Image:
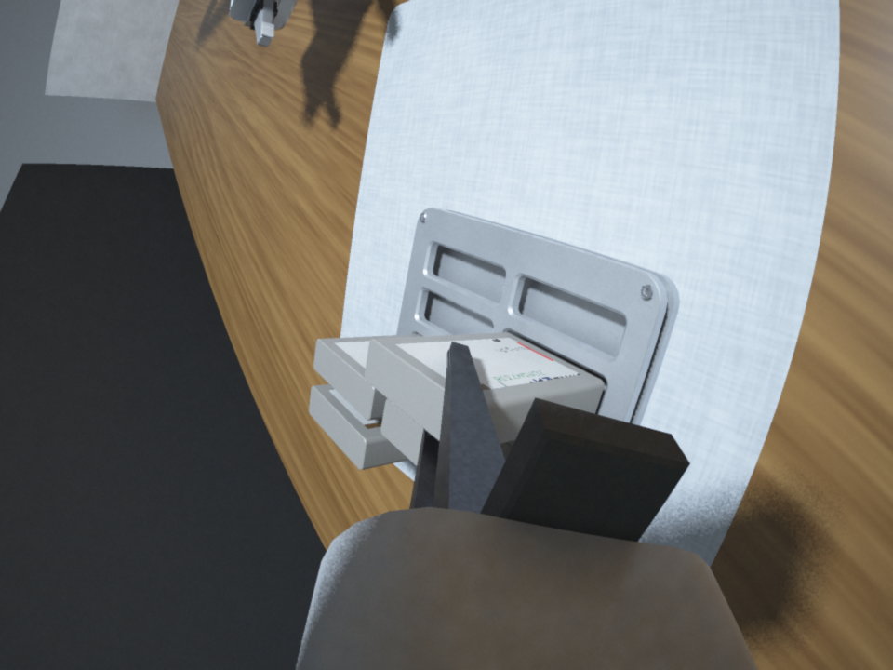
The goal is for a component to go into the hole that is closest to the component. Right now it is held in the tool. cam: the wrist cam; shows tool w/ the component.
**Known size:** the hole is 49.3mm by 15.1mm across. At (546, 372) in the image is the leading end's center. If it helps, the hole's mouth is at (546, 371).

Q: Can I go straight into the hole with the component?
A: Yes. It's lined up and straight, so push it straight in.
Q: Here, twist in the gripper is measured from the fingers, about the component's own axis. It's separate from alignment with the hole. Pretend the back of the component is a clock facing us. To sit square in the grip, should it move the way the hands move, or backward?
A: It should move the way the hands move, 8°.
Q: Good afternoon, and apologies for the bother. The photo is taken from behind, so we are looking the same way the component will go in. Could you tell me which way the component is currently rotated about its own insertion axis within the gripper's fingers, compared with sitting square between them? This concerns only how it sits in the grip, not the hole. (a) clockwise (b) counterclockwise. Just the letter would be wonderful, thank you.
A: b
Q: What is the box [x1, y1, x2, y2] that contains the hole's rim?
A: [496, 328, 607, 420]
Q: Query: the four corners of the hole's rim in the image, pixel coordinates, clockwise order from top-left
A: (504, 328), (607, 380), (593, 420), (496, 364)
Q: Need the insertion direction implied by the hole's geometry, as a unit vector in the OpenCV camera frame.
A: [0.77, -0.04, 0.64]
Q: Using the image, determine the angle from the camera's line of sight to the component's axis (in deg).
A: 39
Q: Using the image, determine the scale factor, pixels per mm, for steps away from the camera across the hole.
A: 2.1
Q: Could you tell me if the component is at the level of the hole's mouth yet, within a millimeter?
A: yes
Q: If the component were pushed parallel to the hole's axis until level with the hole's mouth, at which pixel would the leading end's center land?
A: (547, 372)
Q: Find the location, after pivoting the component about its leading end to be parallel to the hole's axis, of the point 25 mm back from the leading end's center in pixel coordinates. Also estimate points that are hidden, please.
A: (498, 379)
